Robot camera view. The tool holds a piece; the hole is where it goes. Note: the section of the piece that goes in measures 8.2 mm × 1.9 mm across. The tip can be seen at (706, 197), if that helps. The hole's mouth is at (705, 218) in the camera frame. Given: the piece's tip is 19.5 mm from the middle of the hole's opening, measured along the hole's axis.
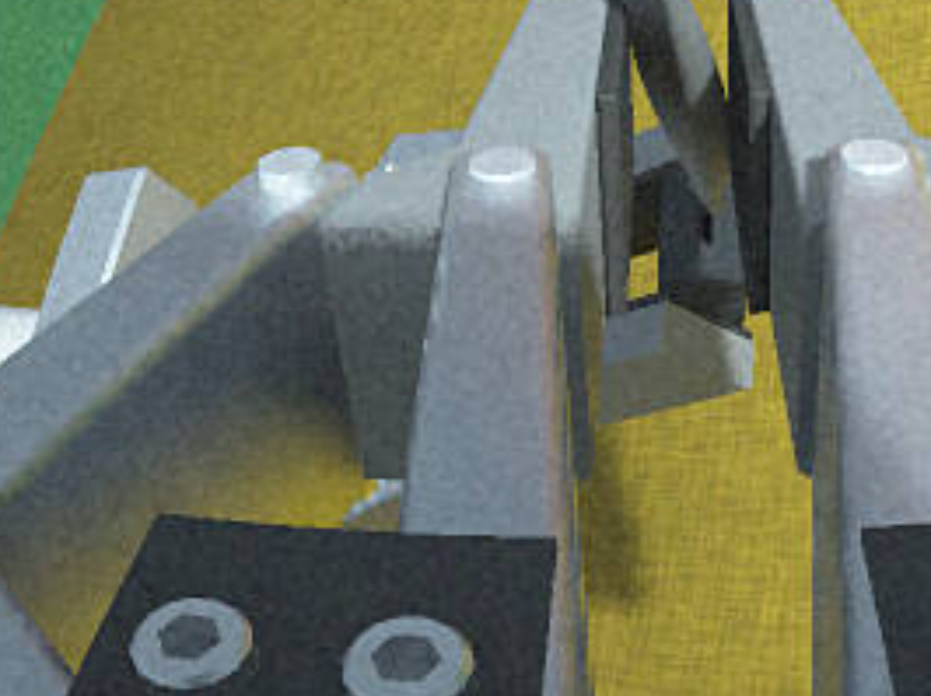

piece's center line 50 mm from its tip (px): (669, 34)
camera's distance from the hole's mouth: 18.9 cm
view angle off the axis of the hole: 28°
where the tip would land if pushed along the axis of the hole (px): (705, 257)

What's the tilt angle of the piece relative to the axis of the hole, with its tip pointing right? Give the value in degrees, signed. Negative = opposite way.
5

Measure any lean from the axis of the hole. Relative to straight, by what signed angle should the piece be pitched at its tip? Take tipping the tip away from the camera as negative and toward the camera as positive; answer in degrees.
+9°

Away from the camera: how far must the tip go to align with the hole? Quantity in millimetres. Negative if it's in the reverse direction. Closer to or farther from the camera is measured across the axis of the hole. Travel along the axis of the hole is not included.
6.9

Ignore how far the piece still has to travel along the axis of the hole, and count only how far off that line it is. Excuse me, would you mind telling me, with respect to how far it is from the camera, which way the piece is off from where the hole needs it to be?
Too near the camera

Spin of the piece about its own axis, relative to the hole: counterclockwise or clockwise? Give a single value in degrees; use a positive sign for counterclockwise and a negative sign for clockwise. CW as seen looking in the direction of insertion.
34
